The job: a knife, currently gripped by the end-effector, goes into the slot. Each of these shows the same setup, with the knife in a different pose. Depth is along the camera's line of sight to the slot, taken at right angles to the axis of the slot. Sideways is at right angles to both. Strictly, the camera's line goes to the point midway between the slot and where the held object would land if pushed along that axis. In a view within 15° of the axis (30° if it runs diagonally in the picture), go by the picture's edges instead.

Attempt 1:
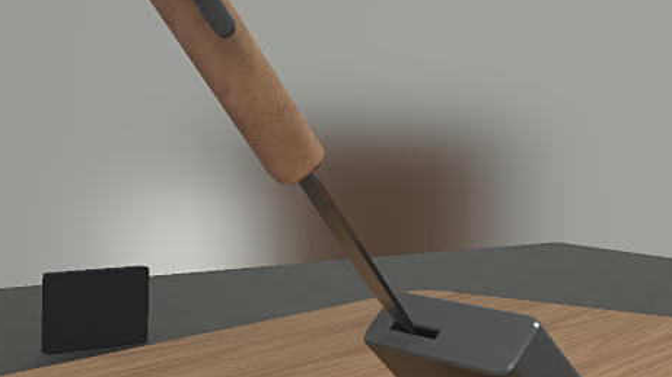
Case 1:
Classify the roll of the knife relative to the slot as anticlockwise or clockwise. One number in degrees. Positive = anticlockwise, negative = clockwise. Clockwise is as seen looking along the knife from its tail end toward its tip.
-17
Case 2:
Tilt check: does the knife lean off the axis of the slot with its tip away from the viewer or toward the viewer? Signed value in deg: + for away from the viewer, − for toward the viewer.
8
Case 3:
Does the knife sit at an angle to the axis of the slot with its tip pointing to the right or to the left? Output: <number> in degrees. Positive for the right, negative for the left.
-5
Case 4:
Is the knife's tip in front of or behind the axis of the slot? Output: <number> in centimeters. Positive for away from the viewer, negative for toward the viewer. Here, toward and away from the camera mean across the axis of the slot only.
0.14
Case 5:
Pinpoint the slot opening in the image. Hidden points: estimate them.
(413, 329)
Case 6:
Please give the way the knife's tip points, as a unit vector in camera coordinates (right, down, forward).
[0.33, 0.72, 0.61]
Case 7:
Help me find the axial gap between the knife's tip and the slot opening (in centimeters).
0.16 cm

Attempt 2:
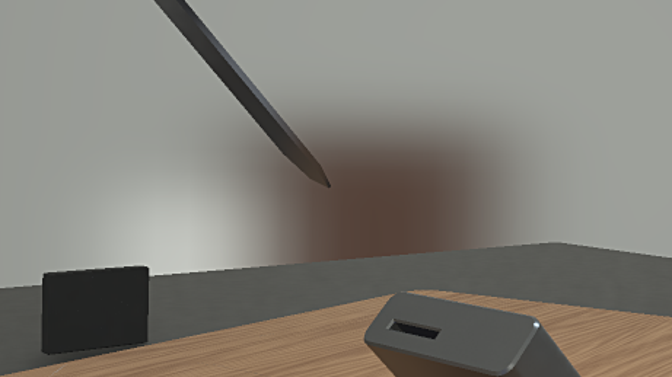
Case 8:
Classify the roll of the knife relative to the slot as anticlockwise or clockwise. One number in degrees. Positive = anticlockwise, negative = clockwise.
-13
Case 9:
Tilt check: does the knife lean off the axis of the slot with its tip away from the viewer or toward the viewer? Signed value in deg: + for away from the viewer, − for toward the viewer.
0
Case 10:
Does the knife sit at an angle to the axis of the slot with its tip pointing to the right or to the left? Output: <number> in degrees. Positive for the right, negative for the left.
0
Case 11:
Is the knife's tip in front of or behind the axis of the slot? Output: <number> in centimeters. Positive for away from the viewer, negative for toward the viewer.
-1.38
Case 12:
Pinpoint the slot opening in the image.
(413, 329)
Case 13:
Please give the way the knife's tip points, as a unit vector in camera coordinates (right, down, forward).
[0.47, 0.71, 0.52]
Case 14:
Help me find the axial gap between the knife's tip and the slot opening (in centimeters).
6.04 cm

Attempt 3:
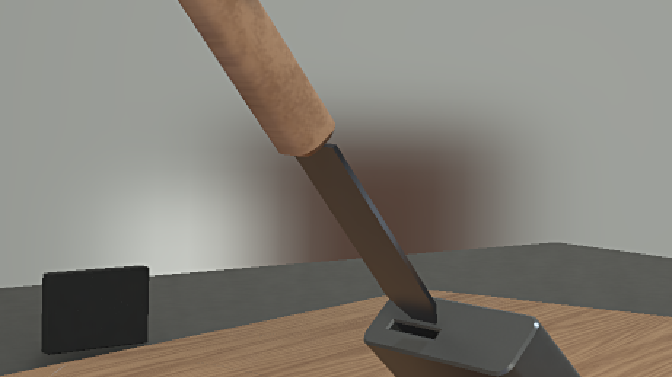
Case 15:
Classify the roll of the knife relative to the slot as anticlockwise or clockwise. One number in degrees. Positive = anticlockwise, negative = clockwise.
1
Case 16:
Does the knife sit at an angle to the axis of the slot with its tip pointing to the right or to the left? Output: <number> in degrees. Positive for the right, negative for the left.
-6
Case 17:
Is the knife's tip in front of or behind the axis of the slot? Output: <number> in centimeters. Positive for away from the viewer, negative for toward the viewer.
-0.41
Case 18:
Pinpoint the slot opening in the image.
(413, 329)
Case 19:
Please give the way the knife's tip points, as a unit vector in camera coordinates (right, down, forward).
[0.39, 0.77, 0.50]
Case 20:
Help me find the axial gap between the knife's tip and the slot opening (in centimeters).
0.27 cm

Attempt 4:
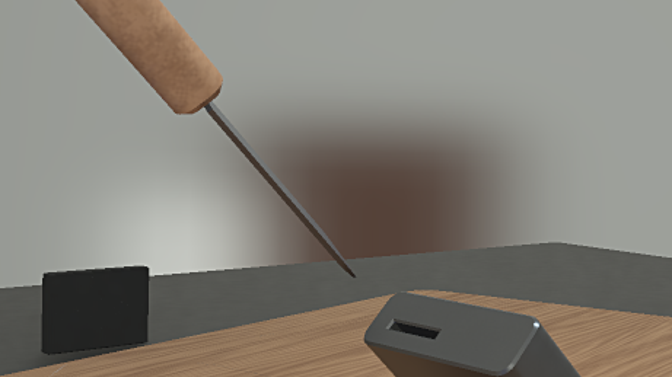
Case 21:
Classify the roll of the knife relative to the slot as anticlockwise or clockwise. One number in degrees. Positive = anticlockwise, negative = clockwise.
-26
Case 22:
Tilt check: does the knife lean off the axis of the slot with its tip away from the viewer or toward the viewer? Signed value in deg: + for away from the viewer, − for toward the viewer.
3
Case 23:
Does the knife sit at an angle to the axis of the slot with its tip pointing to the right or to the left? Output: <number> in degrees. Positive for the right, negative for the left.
0
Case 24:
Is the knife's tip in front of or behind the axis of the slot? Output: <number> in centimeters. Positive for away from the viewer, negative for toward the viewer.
-0.20
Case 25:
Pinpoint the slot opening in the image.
(413, 329)
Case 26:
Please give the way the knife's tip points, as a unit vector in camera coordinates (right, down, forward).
[0.45, 0.70, 0.56]
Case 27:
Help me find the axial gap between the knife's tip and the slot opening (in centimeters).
2.94 cm

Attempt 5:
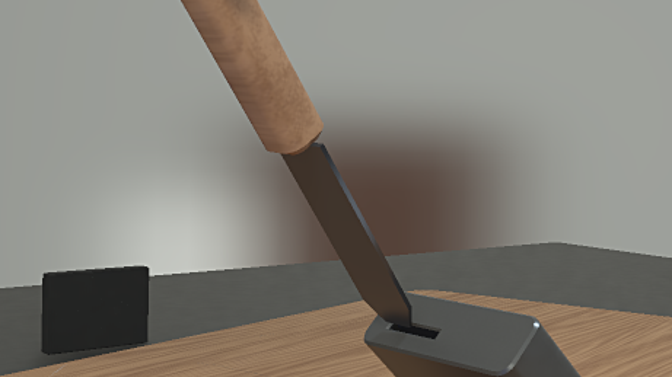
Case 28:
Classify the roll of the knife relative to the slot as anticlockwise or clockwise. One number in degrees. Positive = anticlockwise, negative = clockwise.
2
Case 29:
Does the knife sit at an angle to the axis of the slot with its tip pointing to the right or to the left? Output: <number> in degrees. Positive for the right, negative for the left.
-9
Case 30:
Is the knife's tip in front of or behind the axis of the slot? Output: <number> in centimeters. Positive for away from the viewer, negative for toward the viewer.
0.45
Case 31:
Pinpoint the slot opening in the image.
(413, 329)
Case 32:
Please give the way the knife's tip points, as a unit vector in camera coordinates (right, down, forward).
[0.34, 0.80, 0.49]
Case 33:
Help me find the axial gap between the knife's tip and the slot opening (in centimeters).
0.14 cm

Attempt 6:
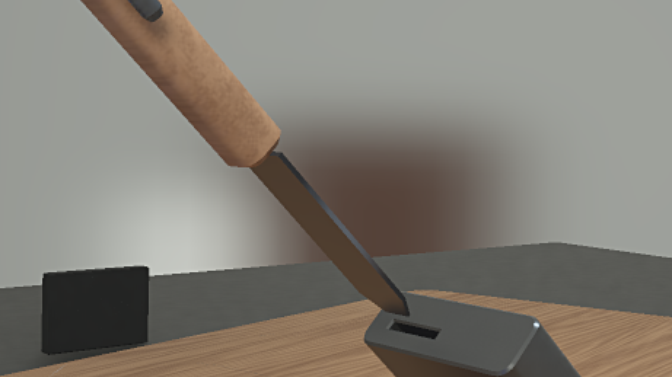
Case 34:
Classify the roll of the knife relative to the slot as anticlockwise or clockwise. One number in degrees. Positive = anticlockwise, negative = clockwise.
0
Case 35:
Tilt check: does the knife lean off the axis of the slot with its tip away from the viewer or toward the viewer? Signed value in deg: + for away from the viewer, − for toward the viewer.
0
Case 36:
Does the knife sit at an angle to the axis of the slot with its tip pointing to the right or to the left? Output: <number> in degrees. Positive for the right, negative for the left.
0
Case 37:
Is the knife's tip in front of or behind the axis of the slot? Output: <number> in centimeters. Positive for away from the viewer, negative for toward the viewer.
0.00
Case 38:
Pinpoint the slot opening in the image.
(413, 329)
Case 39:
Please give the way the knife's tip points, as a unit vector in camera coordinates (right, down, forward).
[0.47, 0.71, 0.53]
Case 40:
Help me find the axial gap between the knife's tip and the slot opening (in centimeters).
0.73 cm

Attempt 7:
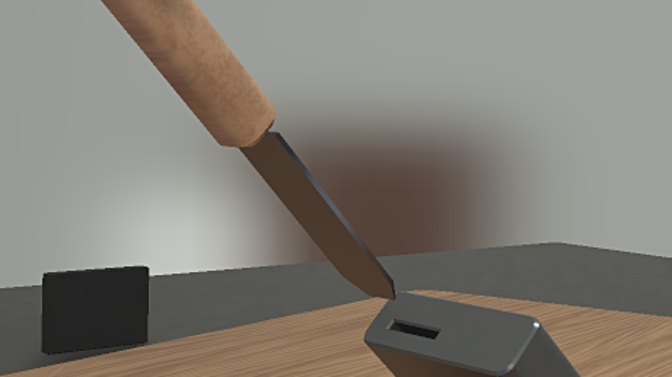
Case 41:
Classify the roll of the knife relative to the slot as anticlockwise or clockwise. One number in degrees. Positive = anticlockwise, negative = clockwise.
3
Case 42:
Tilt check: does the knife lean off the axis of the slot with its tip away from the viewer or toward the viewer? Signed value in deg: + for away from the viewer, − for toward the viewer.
5
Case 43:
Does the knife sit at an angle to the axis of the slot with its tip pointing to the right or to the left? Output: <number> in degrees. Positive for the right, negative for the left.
-2
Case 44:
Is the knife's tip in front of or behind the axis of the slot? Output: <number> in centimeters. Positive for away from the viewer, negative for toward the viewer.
-0.21
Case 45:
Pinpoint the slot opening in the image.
(413, 329)
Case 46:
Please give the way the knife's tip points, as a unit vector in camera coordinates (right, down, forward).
[0.41, 0.70, 0.58]
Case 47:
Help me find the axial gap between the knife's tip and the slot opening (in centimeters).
1.60 cm

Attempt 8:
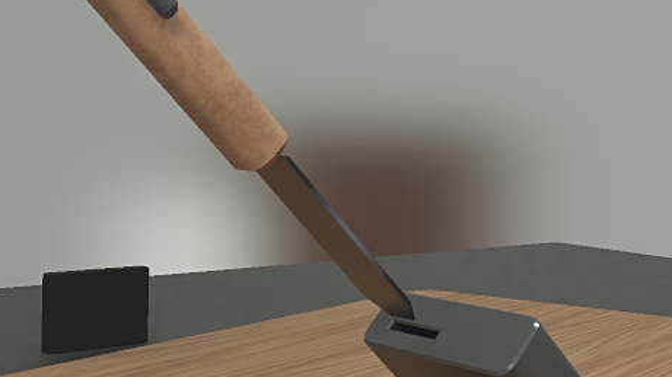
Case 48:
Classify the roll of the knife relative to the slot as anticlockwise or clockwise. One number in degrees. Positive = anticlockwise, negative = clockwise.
0
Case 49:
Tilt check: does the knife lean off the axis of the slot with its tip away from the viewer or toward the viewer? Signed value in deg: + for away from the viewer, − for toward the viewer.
0
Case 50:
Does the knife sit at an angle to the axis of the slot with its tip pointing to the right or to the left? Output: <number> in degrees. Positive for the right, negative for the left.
0
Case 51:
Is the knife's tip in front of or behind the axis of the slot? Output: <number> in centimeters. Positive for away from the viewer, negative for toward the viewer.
0.00
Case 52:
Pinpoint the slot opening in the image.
(413, 329)
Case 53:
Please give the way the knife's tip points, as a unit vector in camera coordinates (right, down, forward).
[0.47, 0.71, 0.52]
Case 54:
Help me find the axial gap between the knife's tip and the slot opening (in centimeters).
0.53 cm
